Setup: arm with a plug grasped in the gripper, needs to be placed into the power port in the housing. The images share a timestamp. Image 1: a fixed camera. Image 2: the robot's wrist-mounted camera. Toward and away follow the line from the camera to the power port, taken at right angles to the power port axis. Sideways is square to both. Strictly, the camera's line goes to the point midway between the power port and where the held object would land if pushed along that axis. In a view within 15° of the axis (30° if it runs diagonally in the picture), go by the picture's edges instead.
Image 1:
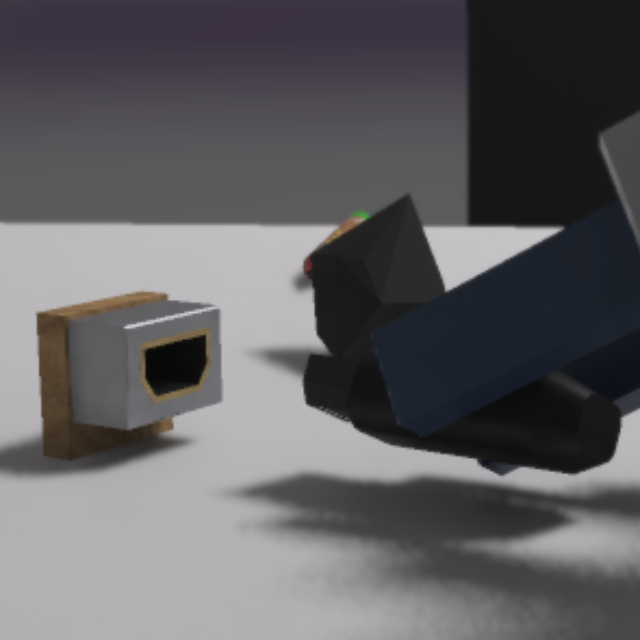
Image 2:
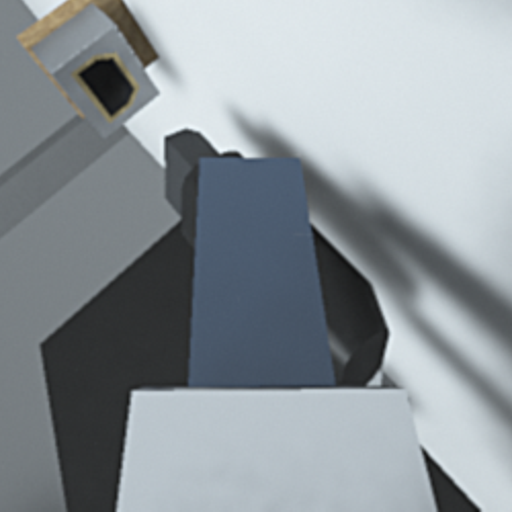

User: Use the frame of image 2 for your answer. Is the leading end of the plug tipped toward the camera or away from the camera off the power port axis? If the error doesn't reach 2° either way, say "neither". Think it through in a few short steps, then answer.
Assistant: Leading end at (181, 159)
50 mm back along its center line: (357, 358)
If it were straight, that would be at (353, 352)
The difference has a component of 7.6 px away from the camera
At about 2.88 px/mm, that's 7.6 / 2.88 = 2.6 mm
Its tail end leans asin(2.6 / 50) = 3° that way, so its leading end points toward the camera
Final answer: Toward
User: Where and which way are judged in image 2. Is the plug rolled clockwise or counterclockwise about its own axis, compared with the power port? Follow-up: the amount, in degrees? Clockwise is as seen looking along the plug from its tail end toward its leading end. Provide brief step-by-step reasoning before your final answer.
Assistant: Across its leading end, its midline runs from (163, 167) to (198, 152)
Matched to the power port, that would run from (165, 173) to (196, 146)
So it's rolled about 26° clockwise
Final answer: 26° clockwise
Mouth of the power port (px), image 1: (176, 366)
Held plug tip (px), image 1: (330, 389)
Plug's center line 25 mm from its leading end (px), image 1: (455, 407)
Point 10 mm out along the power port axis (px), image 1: (221, 371)
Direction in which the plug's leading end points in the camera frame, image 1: [-0.82, -0.12, 0.56]
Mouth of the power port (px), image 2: (109, 84)
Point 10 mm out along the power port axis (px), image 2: (128, 105)
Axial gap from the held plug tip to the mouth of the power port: 32.7 mm
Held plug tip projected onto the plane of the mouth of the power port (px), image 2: (112, 82)
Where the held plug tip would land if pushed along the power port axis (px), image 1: (176, 370)
